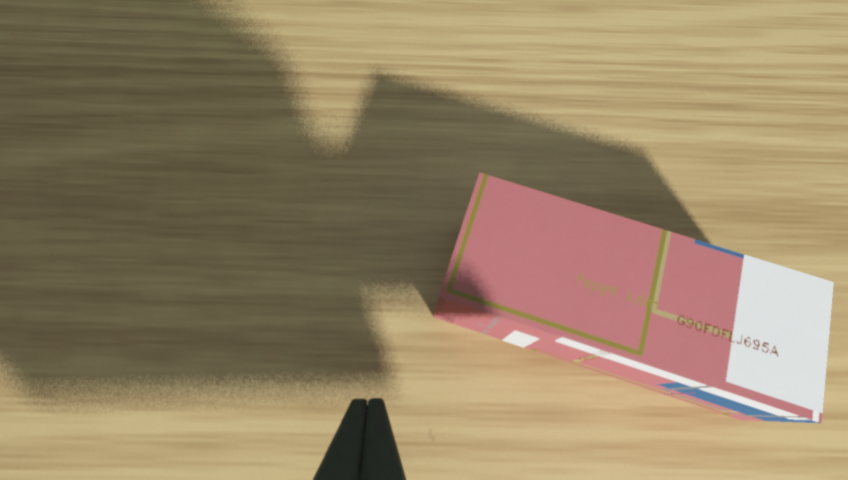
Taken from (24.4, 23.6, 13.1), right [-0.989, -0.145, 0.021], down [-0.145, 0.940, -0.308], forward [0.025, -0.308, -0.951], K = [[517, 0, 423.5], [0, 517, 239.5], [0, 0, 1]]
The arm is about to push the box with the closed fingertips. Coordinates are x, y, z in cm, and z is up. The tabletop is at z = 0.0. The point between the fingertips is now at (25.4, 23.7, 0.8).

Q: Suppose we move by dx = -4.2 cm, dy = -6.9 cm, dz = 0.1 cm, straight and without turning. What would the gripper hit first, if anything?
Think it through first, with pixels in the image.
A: Path of the gripper's tip: (368, 408) to (572, 159)
Height above the table: 0.8 cm to 0.9 cm
After 2.5 cm, a finger hits the box at (451, 312).
Answer: The box
